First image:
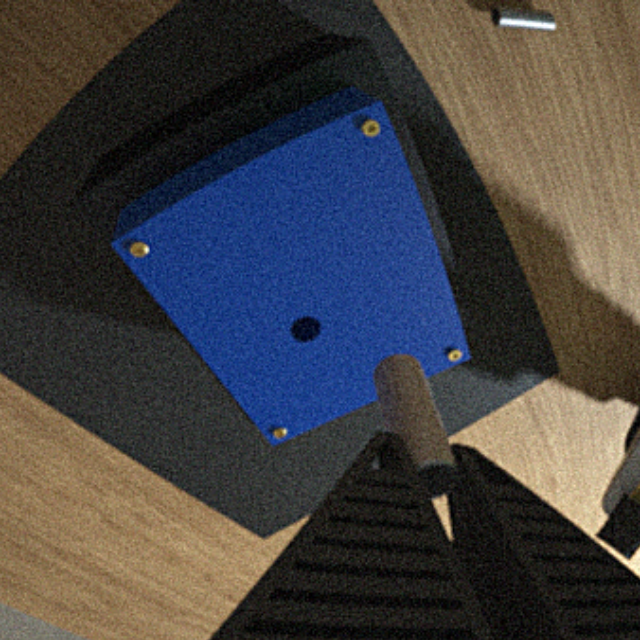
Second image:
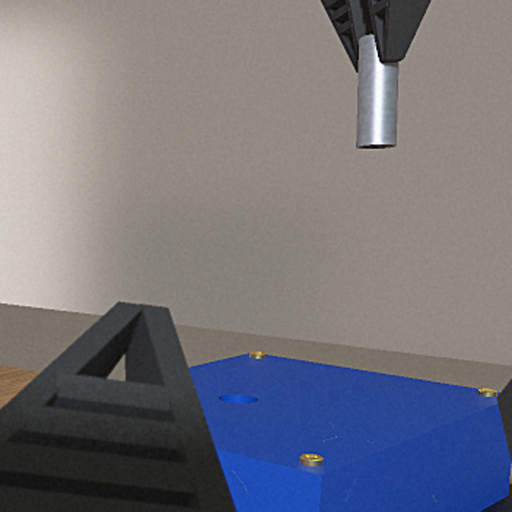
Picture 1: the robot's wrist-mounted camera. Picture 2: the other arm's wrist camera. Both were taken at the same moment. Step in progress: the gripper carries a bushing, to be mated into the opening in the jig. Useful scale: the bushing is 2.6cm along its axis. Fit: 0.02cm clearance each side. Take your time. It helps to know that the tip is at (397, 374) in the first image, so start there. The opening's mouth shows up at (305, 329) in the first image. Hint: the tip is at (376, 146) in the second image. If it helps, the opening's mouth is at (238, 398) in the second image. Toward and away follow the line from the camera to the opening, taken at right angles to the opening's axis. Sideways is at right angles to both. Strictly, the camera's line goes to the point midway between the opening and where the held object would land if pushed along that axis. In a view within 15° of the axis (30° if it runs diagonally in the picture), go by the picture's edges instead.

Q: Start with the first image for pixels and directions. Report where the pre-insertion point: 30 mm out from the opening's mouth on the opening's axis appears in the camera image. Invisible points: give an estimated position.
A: (326, 393)

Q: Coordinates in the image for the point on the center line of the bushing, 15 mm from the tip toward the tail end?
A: (415, 431)

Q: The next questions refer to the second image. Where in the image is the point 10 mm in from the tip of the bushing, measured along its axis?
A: (377, 104)

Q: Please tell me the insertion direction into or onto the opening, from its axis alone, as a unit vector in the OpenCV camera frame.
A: [0.00, 0.98, 0.21]

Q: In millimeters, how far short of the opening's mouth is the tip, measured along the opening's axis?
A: 62 mm

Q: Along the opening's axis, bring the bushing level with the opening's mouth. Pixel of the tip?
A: (358, 394)

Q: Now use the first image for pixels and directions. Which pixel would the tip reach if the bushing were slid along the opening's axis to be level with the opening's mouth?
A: (325, 234)

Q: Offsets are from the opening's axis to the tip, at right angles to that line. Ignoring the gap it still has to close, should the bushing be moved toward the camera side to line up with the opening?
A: No

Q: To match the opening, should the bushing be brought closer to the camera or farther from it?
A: Farther

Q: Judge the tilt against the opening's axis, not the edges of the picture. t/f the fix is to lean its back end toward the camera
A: false

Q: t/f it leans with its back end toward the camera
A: true

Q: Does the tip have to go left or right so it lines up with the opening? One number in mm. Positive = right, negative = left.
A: -16

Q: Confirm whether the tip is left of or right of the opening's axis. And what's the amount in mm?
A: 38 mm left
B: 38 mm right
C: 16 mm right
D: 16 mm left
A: C

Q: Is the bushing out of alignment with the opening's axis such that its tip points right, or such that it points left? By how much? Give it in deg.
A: 5° right

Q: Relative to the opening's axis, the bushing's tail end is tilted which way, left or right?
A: Left
